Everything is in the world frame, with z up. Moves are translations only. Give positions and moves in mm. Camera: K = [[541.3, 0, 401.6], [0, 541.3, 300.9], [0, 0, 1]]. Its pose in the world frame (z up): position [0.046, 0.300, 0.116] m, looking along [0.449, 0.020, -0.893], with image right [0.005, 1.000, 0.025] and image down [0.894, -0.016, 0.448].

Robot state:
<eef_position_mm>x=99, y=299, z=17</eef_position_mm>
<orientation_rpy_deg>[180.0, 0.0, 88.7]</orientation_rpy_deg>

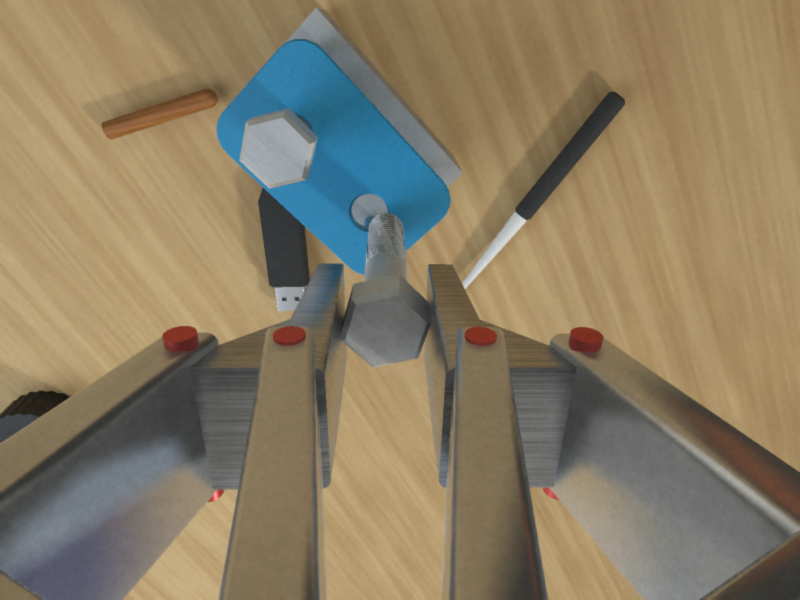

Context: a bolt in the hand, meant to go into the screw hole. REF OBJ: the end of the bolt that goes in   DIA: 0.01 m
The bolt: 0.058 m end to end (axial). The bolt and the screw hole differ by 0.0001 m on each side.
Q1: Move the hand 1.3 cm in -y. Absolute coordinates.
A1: x=99, y=286, z=17
